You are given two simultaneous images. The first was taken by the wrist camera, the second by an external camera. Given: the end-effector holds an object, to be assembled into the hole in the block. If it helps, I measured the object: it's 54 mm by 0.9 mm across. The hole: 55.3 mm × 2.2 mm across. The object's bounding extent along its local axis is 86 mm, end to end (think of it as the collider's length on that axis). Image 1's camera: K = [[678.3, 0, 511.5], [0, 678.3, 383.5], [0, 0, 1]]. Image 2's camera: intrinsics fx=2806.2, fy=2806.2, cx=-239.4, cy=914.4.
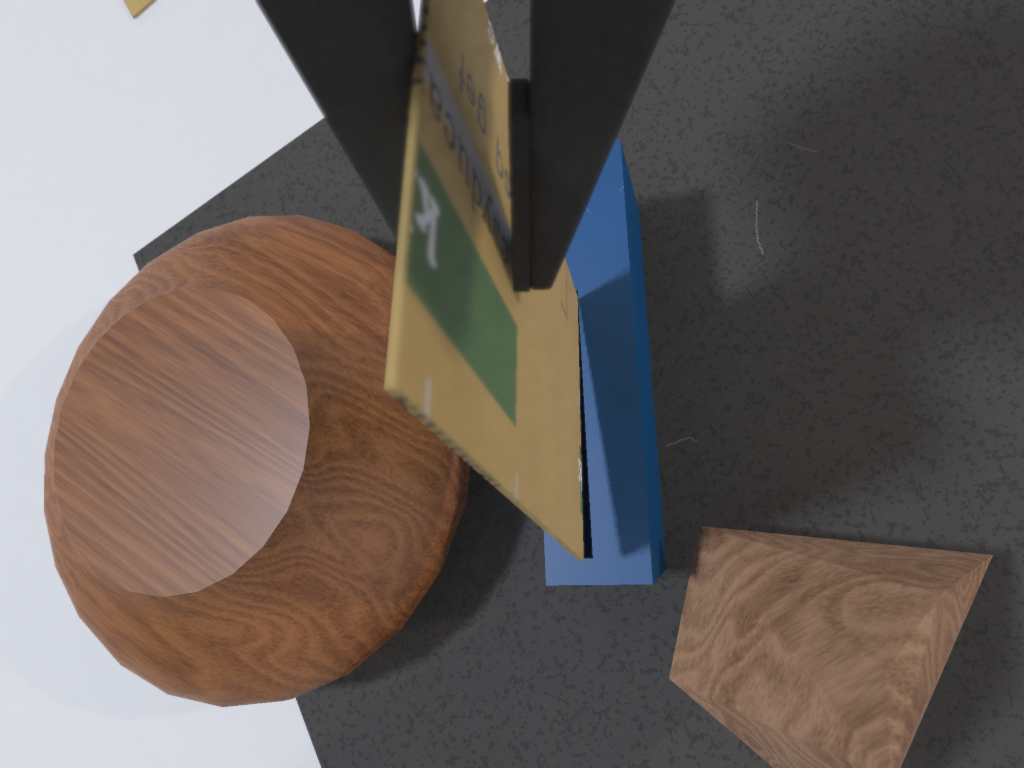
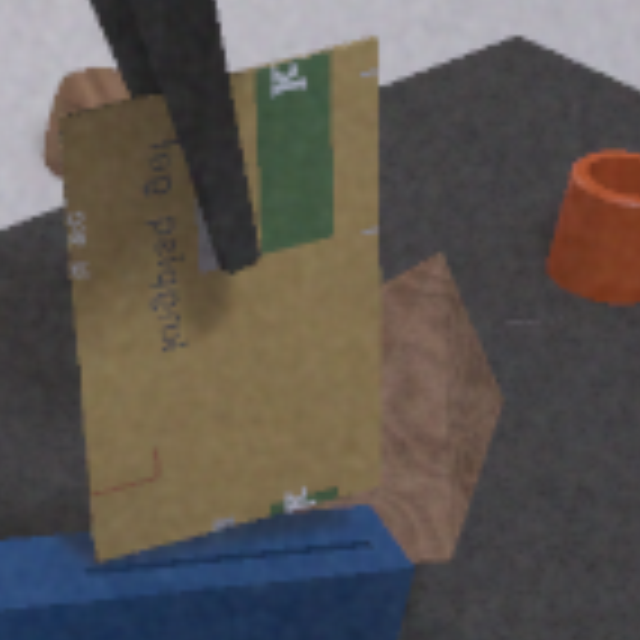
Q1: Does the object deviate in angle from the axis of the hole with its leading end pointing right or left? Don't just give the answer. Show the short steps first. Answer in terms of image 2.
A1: Leading end at [238, 523]
50 mm back along its center line: [227, 276]
If it were straight, that would be at [286, 274]
The difference has a component of 57.8 px left
At about 5.99 px/mm, that's 57.8 / 5.99 = 9.6 mm
Its back end leans asin(9.6 / 50) = 11° that way, so its leading end points right
Answer: Right

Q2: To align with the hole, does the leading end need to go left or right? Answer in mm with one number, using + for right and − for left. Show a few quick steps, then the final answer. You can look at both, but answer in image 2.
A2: Leading end at [238, 523], hole at [230, 557]
Gap along the axis ≈ 6.6 mm
Pushed straight in, it lands at [232, 554]
Its miss has a component of 1.9 px right
Scale that way ≈ 5.56 px/mm
Offset = 1.9 / 5.56 = 0.3 mm
Answer: -0.3

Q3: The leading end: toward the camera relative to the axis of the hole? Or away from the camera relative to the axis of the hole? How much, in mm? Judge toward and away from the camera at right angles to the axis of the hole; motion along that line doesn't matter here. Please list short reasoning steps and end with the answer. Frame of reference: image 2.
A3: Image 2: leading end at [238, 523], hole at [230, 557]
Image 1: leading end at [578, 419], hole at [579, 419]
Let g be the gap along the axis, d the offset away from image 2's camera, and s the offset to the right in image 2
s ≈ 0.3 mm
In image 2 it looks 6.2 mm out along the axis: 0.84 g + 0.55 d = 6.2
In image 1 it looks 0.3 mm out along the axis: 0.23 g - 0.96 d - 0.19 s = 0.3
Solving: g = 6.6 mm, d = 1.2 mm
Answer: 1.2 mm away
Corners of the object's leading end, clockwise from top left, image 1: [573, 303], [577, 303], [583, 553], [578, 553]
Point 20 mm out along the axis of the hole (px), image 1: [558, 405]
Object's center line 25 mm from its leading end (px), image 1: [554, 369]
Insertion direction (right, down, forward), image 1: [0.28, 0.18, 0.94]
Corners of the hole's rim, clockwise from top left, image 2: [85, 568], [367, 540], [372, 547], [88, 575]
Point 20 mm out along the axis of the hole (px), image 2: [248, 463]
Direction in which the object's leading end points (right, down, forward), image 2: [0.15, 0.74, 0.65]
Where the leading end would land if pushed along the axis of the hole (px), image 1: [584, 423]

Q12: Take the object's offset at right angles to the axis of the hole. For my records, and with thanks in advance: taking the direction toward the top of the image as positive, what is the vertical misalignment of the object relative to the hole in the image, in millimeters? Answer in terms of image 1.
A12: -0.8 mm

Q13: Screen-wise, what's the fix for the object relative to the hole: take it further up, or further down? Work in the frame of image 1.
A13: Take it further up on the screen.

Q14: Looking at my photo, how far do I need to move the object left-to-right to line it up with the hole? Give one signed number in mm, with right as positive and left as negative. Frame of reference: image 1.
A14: -1.0 mm

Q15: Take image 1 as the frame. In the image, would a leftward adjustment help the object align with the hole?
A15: Yes
